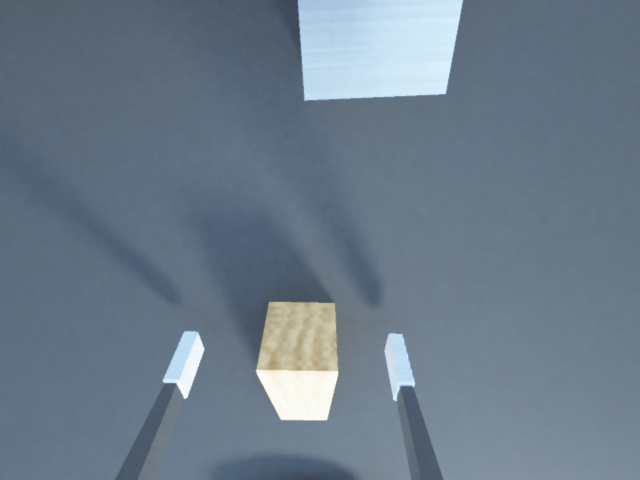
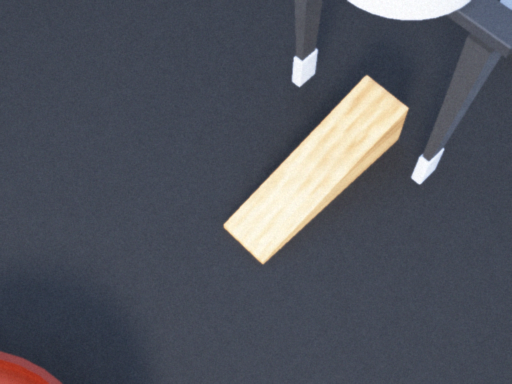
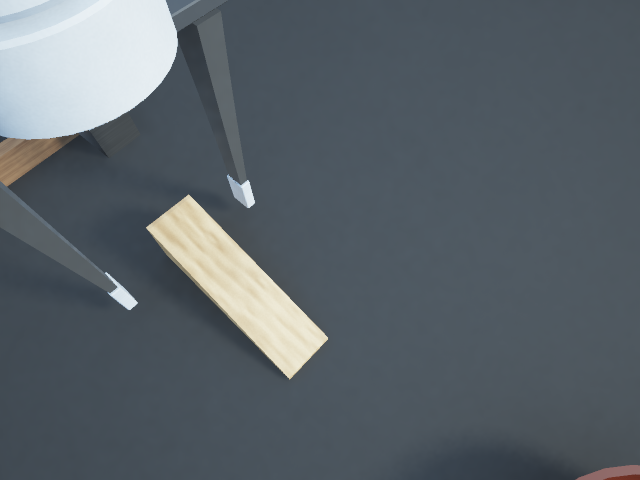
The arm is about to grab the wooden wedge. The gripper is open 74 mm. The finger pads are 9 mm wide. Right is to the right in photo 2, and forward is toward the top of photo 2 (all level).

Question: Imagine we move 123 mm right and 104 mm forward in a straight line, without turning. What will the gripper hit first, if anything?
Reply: The hammer
